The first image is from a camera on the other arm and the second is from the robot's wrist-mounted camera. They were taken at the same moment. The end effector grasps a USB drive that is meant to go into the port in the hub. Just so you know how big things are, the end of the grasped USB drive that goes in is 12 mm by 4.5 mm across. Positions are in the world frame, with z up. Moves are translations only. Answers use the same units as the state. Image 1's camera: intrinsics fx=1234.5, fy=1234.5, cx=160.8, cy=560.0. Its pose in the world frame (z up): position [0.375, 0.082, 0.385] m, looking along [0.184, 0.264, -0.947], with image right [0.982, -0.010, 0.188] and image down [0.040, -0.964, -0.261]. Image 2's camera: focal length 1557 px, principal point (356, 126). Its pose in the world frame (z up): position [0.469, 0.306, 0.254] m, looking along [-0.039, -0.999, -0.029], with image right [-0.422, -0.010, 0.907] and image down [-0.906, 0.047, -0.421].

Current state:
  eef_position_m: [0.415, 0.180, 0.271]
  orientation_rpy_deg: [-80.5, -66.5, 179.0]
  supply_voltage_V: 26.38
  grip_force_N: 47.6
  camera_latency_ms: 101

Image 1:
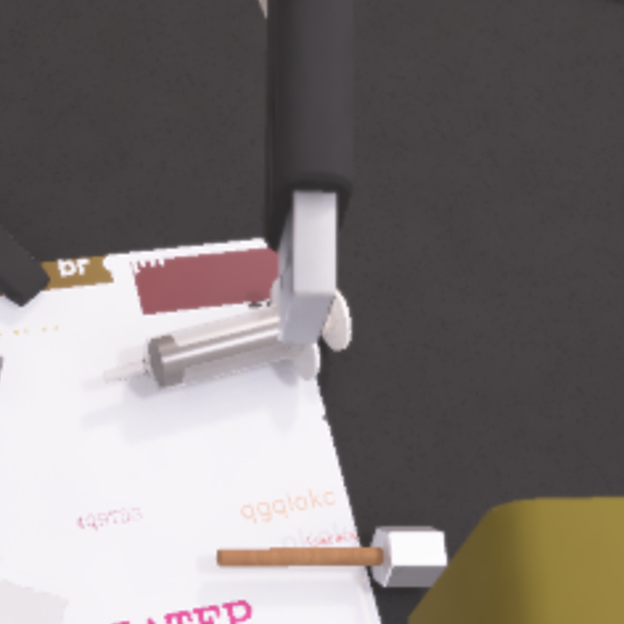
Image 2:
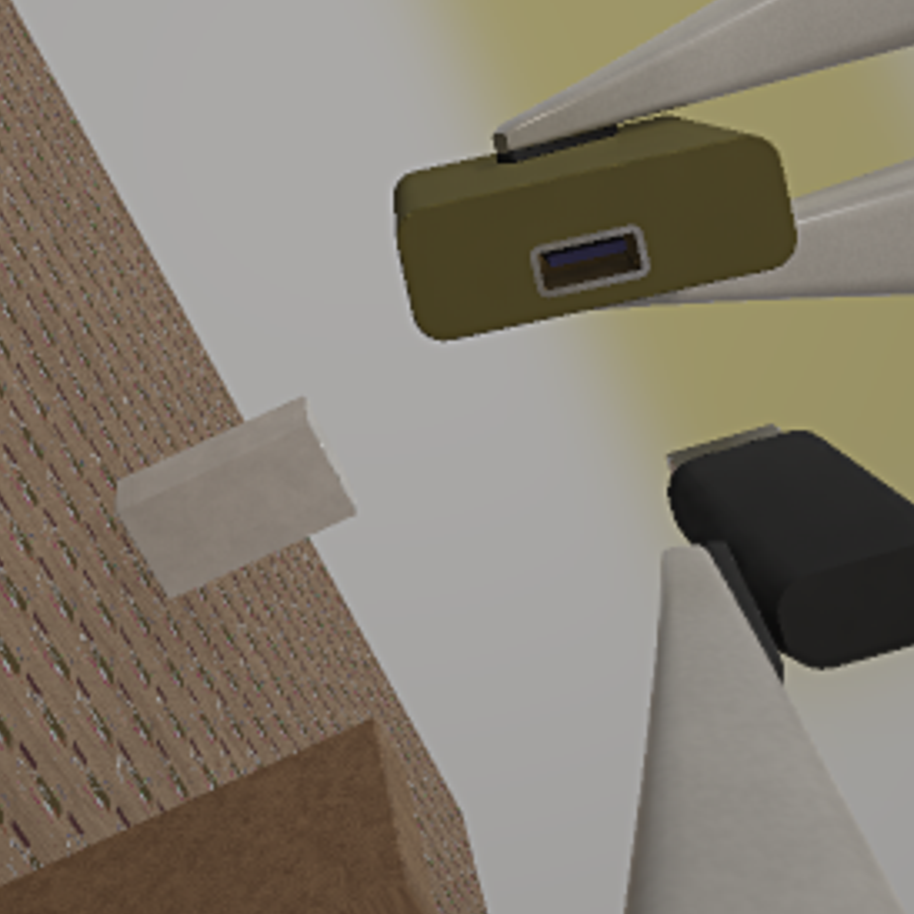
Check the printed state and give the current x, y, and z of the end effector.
[0.415, 0.180, 0.271]
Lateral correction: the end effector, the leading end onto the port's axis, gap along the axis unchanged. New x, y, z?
[0.435, 0.180, 0.268]
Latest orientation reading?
[-80.5, -66.5, 179.0]
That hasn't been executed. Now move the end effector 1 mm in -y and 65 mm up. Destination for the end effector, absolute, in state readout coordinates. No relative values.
[0.415, 0.179, 0.336]
